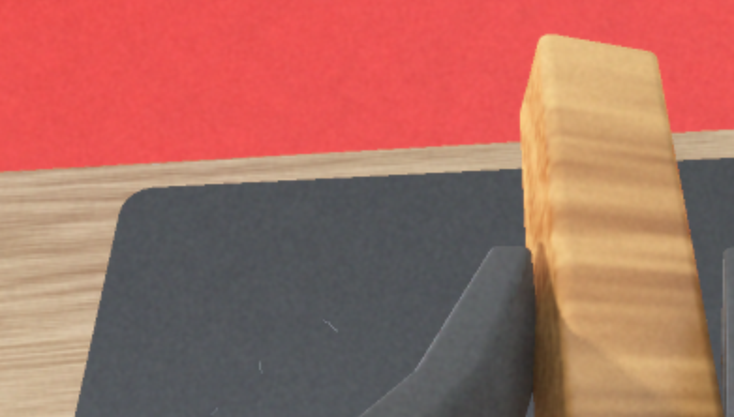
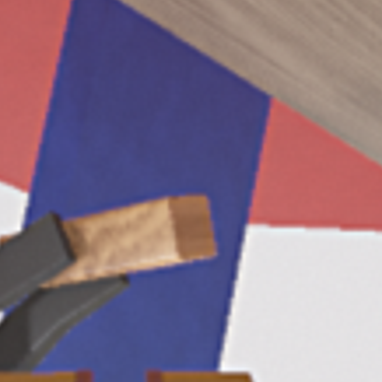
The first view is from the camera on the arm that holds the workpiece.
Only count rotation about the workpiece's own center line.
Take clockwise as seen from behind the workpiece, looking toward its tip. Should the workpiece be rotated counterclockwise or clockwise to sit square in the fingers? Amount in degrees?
19.1° counterclockwise

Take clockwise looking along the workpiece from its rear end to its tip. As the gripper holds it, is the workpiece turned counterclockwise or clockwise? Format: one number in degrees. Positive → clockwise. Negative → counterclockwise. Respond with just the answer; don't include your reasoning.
19.1

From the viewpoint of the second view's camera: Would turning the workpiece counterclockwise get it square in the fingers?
no
